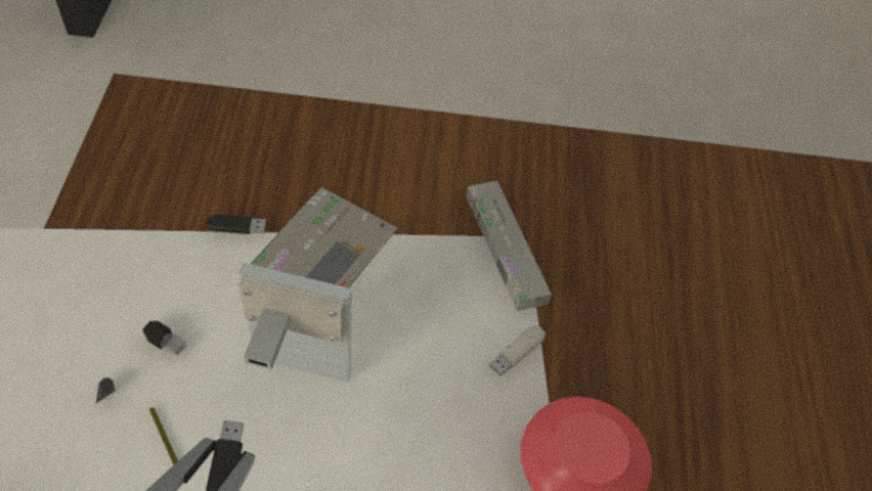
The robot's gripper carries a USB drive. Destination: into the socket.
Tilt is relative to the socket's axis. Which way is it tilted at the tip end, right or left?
left
